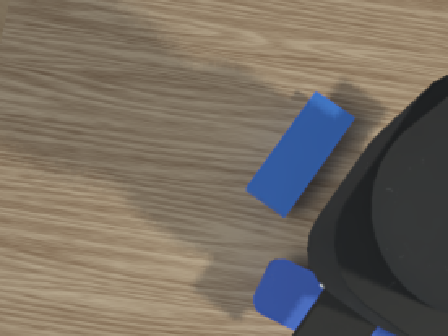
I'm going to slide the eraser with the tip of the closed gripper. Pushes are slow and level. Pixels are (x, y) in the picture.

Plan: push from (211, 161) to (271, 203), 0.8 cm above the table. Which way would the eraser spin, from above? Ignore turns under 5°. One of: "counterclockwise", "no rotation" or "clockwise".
counterclockwise

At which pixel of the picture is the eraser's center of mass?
(299, 155)

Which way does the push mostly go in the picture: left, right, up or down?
right
